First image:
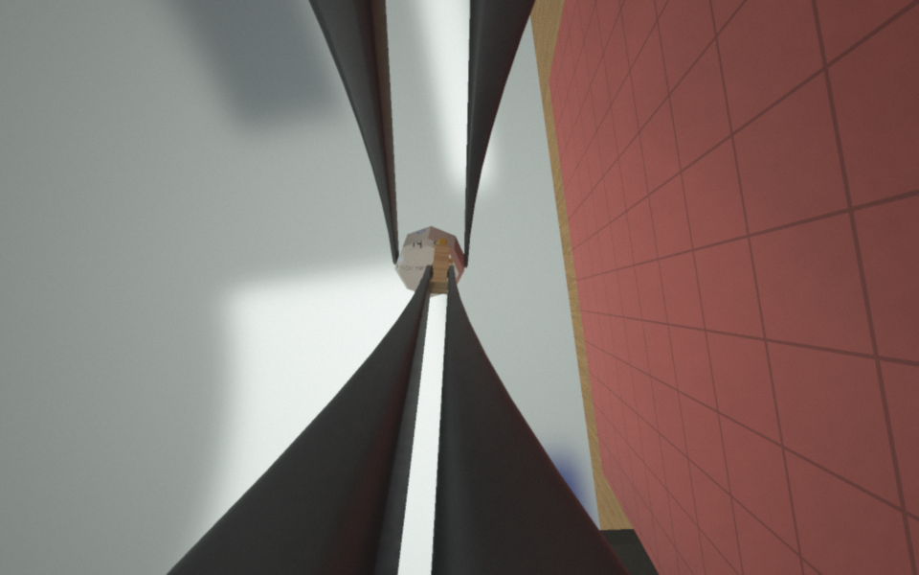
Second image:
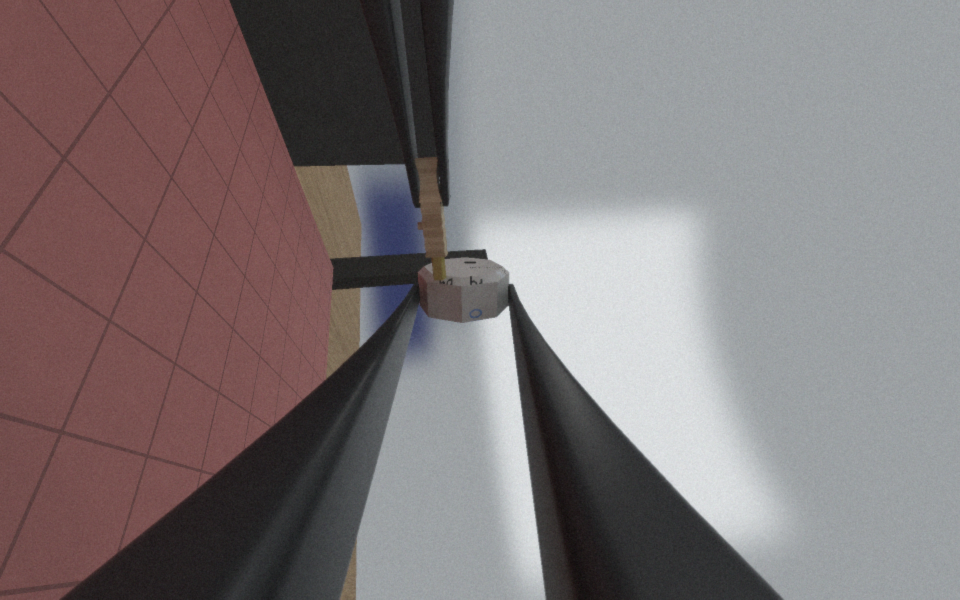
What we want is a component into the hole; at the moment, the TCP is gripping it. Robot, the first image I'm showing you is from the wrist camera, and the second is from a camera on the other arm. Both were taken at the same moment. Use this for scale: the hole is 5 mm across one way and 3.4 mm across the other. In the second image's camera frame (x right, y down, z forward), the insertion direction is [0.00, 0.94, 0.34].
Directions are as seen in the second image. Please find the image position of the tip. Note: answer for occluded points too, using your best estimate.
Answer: (439, 279)
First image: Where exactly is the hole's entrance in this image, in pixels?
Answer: (424, 281)
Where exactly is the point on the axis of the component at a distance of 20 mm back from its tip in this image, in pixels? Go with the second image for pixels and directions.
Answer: (433, 218)
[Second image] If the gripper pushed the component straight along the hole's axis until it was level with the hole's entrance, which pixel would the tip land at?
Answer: (439, 279)
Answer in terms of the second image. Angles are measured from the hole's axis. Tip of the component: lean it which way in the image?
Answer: Left
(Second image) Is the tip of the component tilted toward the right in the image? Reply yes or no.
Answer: yes
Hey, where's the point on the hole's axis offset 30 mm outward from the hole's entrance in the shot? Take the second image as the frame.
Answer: (469, 183)
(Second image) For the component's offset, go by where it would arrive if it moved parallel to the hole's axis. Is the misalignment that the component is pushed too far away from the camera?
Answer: No
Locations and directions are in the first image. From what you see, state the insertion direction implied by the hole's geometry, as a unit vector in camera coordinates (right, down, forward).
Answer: [0.05, -0.58, 0.81]
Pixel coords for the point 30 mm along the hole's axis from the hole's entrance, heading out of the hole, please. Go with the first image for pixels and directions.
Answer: (415, 320)
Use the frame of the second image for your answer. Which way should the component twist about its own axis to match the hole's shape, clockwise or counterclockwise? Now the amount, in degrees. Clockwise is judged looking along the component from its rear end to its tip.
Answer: Unclear from this view: probably between 12 deg clockwise and 21 deg counterclockwise. A closer look or another angle would help.
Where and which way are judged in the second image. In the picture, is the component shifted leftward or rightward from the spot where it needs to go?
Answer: It's shifted leftward.
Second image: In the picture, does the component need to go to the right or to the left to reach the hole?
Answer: It needs to go to the right.
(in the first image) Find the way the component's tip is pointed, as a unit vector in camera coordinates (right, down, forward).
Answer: [-0.01, -0.58, 0.81]
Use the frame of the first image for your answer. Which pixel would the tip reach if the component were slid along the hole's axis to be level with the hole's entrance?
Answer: (442, 240)
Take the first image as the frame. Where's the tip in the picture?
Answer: (442, 240)
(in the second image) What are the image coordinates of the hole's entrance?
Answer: (470, 262)
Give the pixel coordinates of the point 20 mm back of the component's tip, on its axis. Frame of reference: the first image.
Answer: (440, 263)
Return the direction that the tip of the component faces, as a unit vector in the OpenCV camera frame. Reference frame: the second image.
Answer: [0.06, 0.94, 0.34]
